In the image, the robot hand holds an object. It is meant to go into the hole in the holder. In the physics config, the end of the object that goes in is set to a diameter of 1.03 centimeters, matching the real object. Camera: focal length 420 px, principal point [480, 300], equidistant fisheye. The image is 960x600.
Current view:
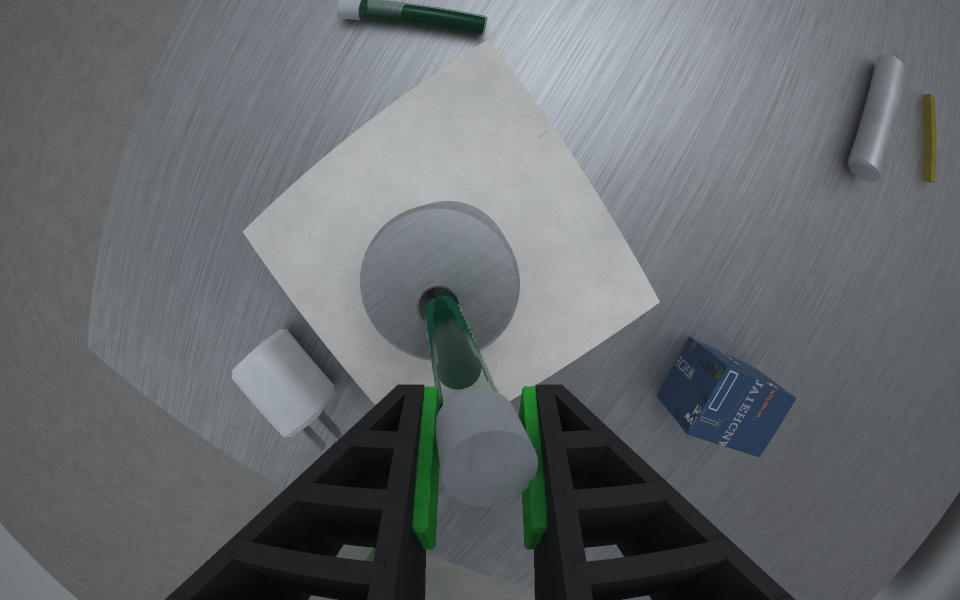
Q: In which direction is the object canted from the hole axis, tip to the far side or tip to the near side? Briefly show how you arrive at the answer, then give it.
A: Tip at [442, 312]
50 mm back along its center line: [466, 392]
If it were straight, that would be at [419, 395]
The difference has a component of 13.5 px to the near side
At about 5.12 px/mm, that's 13.5 / 5.12 = 2.6 mm
Its tail end leans asin(2.6 / 50) = 3° that way, so its tip points to the far side
=> Far side
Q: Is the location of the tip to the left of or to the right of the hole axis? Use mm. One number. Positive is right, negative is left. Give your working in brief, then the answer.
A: Tip at [442, 312], hole at [438, 308]
Gap along the axis ≈ 4.8 mm
Pushed straight in, it lands at [443, 307]
Its miss has a component of 4.7 px right
Scale that way ≈ 3.39 px/mm
Offset = 4.7 / 3.39 = 1.4 mm
=> 1.4
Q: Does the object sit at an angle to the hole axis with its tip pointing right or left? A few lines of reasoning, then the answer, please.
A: Tip at [442, 312]
50 mm back along its center line: [466, 392]
If it were straight, that would be at [419, 395]
The difference has a component of 44.6 px right
At about 5.83 px/mm, that's 44.6 / 5.83 = 7.7 mm
Its tail end leans asin(7.7 / 50) = 9° that way, so its tip points left
=> Left
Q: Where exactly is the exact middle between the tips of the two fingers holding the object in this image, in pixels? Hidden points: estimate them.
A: [480, 404]
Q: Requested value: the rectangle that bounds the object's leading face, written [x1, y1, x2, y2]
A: [426, 296, 458, 327]
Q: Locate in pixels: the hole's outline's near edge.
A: [444, 288]
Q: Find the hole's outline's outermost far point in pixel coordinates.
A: [432, 326]
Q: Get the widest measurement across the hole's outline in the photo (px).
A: 42
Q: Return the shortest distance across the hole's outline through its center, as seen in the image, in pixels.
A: 40
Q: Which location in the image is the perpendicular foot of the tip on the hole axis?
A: [437, 312]
